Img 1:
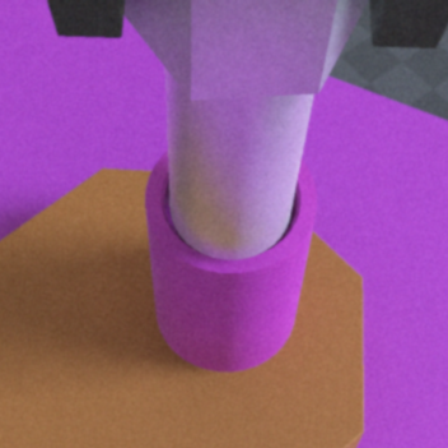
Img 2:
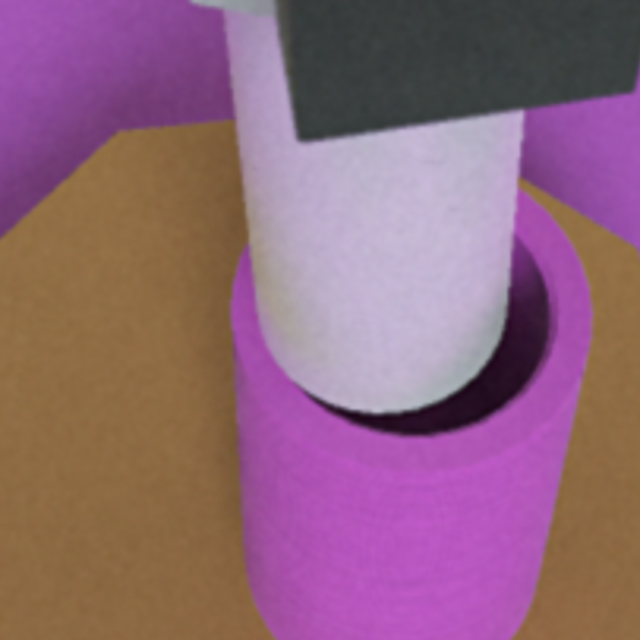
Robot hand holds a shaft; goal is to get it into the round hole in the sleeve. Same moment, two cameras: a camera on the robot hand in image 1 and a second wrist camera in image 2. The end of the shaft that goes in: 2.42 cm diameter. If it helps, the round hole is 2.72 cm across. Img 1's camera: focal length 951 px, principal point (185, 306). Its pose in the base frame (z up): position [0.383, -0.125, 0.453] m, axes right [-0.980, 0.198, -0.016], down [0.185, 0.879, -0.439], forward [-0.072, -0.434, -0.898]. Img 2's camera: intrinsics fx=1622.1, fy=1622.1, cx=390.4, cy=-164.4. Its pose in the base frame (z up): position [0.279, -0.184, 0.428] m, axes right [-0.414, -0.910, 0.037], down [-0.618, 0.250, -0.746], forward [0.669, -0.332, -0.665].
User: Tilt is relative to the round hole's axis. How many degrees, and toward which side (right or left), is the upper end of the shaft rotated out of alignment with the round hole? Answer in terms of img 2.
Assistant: 2° to the left

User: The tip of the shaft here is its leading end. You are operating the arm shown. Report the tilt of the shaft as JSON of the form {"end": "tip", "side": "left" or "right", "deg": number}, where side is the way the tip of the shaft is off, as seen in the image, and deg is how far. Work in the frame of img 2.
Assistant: {"end": "tip", "side": "right", "deg": 2}

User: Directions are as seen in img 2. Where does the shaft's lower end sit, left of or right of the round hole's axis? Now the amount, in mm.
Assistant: 3.0 mm left

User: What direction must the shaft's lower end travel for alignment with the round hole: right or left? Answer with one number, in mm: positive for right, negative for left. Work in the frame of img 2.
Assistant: 3.0

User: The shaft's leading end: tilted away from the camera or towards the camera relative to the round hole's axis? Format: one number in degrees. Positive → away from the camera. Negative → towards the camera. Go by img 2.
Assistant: 1

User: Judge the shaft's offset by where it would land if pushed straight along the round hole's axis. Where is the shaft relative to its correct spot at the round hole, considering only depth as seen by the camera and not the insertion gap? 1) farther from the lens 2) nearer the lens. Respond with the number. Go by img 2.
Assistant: 2
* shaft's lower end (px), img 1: (230, 205)
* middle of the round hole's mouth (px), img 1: (230, 197)
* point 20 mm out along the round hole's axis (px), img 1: (233, 138)
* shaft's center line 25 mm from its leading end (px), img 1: (235, 135)
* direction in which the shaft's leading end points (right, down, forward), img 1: [0.00, 0.40, 0.92]
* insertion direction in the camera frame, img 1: [0.02, 0.44, 0.90]
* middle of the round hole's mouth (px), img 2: (412, 300)
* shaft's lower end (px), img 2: (381, 294)
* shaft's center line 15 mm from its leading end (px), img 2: (380, 205)
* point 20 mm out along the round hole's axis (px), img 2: (422, 175)
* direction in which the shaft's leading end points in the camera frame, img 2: [0.00, 0.73, 0.68]
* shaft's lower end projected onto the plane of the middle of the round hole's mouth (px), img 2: (381, 304)
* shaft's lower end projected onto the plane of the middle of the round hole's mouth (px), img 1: (230, 210)
